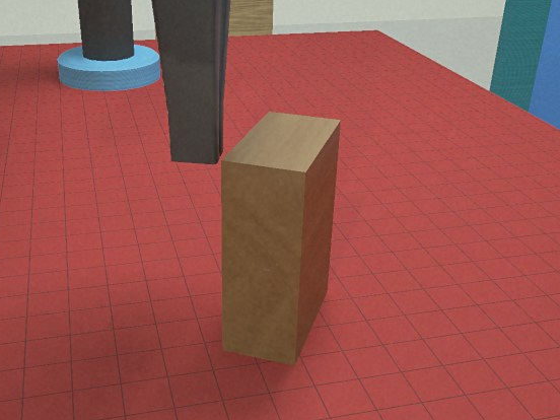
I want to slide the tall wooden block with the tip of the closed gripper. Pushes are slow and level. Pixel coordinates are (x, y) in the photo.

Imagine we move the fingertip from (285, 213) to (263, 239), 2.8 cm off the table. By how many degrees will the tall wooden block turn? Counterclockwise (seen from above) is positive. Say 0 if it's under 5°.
18
